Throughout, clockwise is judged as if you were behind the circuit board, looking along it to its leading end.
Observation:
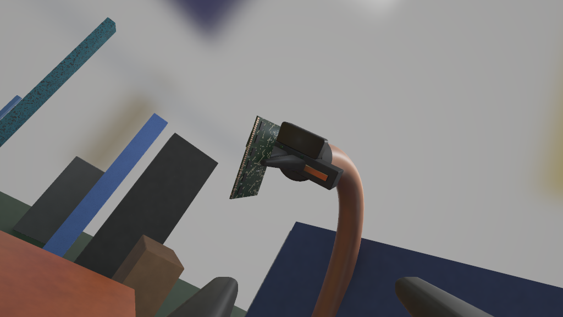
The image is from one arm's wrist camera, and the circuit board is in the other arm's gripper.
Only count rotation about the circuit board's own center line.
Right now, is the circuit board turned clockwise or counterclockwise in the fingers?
Clockwise

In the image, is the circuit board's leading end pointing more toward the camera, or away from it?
Toward
